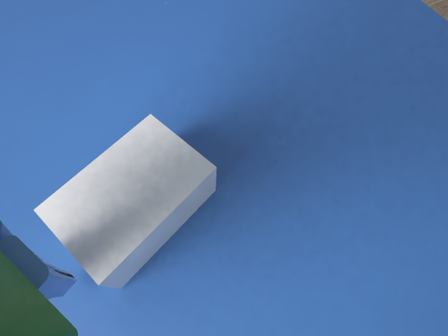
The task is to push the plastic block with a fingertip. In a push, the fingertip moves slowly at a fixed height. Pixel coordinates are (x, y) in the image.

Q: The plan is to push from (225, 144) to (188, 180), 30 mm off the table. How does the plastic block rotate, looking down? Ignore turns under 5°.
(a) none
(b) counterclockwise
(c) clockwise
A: c
